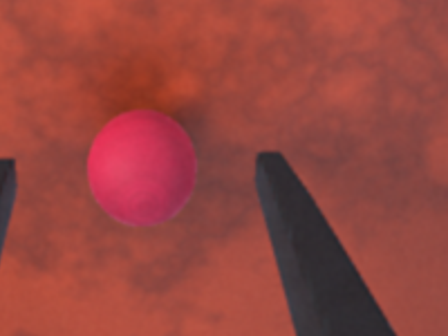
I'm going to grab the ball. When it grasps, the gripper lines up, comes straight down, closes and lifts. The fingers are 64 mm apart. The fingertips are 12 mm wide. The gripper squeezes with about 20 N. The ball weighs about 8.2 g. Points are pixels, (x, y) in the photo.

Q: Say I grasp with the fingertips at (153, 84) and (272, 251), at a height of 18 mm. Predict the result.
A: A finger catches its edge, and pushes it aside.
